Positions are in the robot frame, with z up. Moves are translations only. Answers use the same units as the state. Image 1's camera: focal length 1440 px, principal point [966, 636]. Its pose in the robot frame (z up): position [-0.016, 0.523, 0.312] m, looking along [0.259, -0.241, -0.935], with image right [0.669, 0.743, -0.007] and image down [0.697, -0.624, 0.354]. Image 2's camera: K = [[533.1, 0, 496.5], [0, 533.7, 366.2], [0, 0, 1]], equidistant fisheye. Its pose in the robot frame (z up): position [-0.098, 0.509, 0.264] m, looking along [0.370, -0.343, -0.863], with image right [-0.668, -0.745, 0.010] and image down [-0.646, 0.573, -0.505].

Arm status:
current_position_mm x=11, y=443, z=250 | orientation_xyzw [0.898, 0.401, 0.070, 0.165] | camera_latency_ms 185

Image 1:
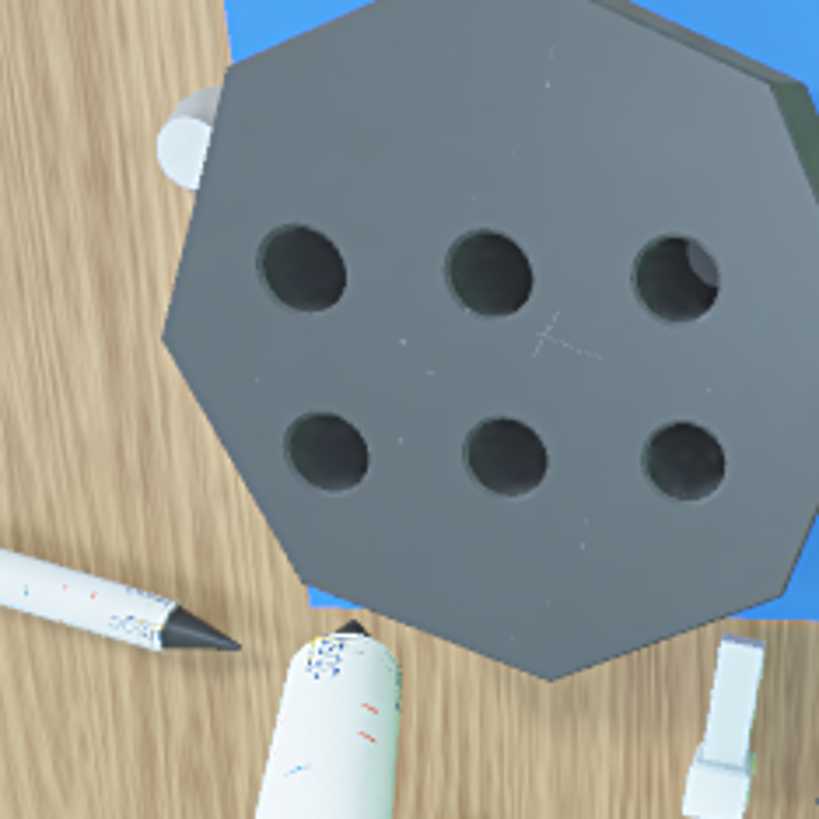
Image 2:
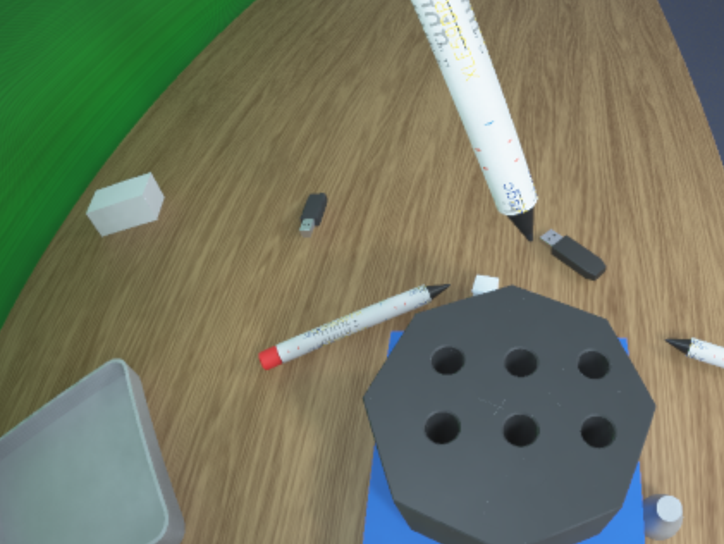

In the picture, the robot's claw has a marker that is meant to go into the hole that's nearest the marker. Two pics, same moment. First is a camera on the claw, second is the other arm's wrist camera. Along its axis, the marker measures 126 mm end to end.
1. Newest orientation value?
[0.898, 0.401, 0.070, 0.165]
